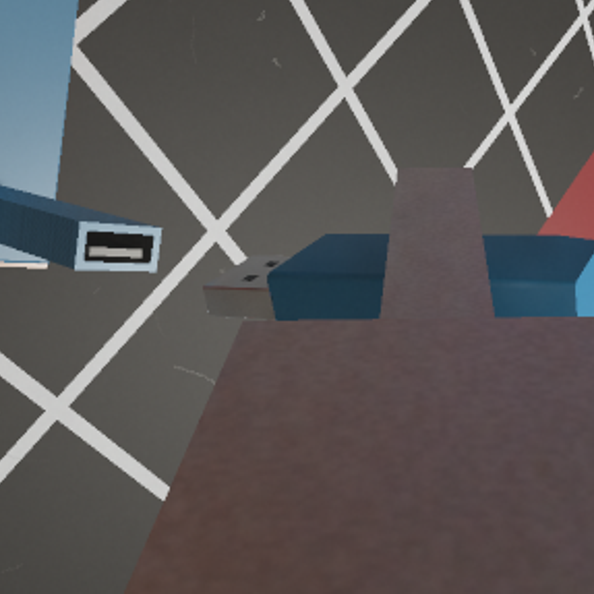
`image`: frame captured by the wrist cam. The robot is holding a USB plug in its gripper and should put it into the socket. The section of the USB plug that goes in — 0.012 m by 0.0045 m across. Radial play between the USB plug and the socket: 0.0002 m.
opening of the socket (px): (120, 247)
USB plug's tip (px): (230, 284)
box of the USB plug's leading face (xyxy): [200, 254, 258, 317]
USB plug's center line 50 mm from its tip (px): (580, 296)
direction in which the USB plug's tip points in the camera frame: [-0.91, -0.04, 0.41]
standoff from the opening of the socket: 29.1 mm
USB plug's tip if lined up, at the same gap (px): (241, 284)
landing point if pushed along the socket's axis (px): (109, 247)
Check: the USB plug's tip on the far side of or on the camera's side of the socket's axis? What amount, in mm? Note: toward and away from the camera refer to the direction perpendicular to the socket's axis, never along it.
camera's side, 1.8 mm
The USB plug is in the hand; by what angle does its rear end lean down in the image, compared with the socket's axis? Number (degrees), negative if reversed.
-12
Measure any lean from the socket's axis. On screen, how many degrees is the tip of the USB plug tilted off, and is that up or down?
12°, down
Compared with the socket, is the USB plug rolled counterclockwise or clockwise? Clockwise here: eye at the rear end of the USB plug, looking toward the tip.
counterclockwise
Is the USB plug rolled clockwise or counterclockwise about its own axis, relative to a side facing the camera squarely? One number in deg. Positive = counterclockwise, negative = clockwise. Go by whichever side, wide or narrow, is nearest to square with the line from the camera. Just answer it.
+24
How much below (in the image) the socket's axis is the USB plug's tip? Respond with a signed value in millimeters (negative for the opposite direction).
+0.5
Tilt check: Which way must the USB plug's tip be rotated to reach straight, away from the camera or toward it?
The tip must be rotated 8° away from the camera.
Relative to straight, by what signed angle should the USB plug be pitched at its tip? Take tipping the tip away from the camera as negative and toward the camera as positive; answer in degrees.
-8°
